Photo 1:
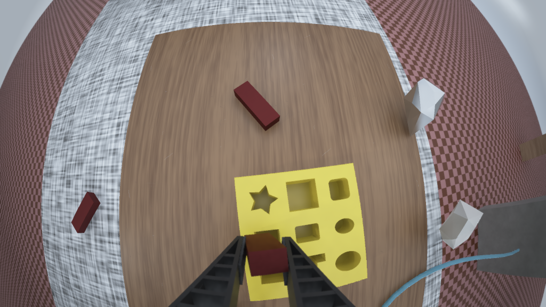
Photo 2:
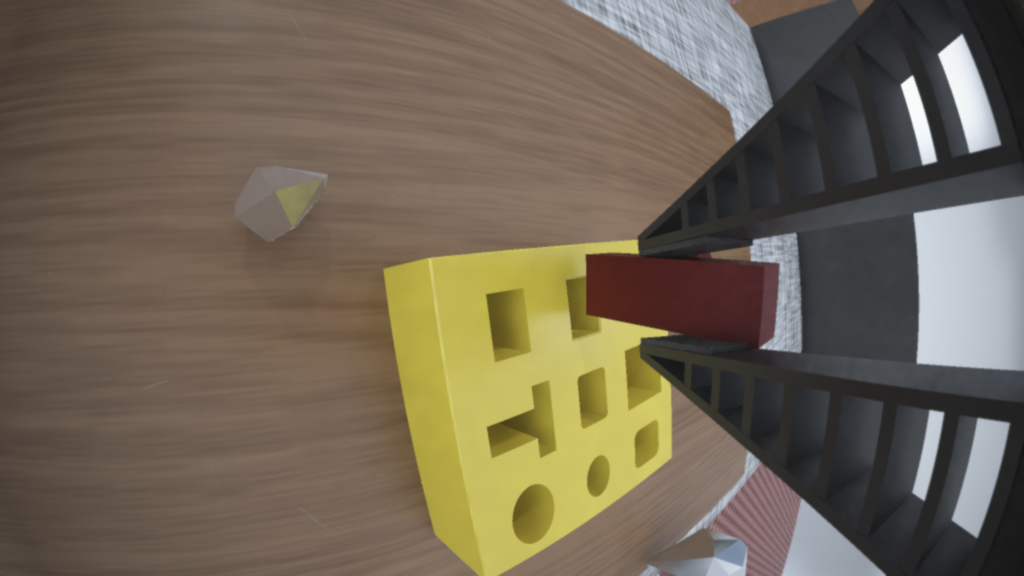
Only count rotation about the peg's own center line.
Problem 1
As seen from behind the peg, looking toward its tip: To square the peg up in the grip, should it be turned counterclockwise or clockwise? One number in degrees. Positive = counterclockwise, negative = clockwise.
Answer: -6

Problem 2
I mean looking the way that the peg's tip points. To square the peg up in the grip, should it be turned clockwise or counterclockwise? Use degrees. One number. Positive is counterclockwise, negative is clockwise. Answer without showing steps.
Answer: -6

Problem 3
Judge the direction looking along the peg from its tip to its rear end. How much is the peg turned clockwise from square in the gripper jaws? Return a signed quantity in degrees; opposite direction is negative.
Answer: 6

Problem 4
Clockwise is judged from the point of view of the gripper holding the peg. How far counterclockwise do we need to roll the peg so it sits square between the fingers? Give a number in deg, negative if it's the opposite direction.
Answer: -6
